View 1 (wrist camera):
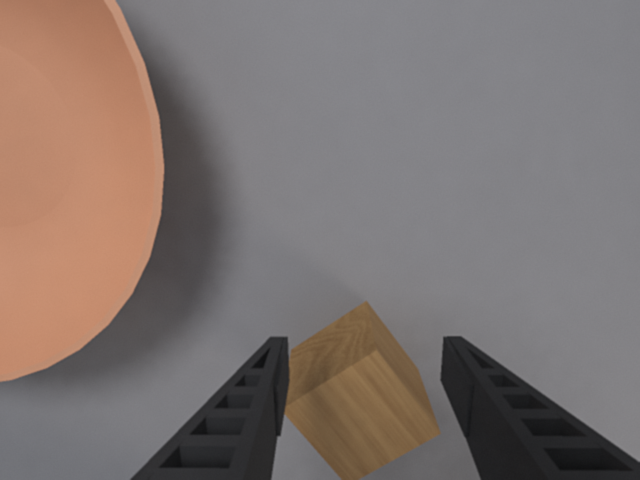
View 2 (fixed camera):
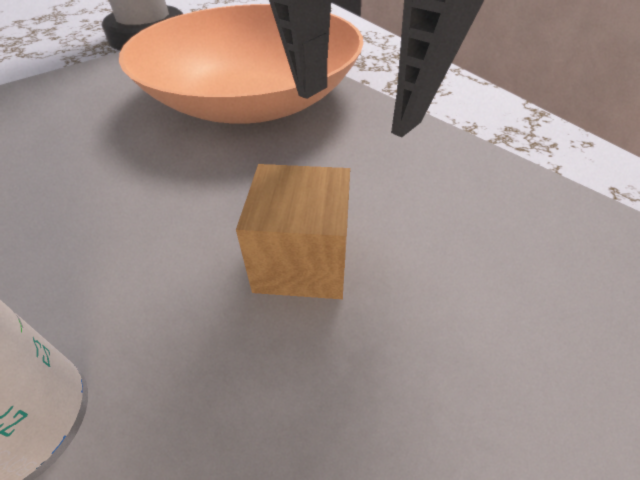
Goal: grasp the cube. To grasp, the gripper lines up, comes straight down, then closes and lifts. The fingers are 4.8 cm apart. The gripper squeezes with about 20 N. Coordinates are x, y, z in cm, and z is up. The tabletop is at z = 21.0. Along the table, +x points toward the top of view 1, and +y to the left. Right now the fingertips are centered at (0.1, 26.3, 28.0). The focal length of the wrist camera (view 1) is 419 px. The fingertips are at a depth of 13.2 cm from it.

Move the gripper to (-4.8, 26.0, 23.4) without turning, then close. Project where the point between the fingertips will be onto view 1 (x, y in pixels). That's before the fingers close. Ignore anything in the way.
(360, 398)

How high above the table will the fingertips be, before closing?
2.4 cm

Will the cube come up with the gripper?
No
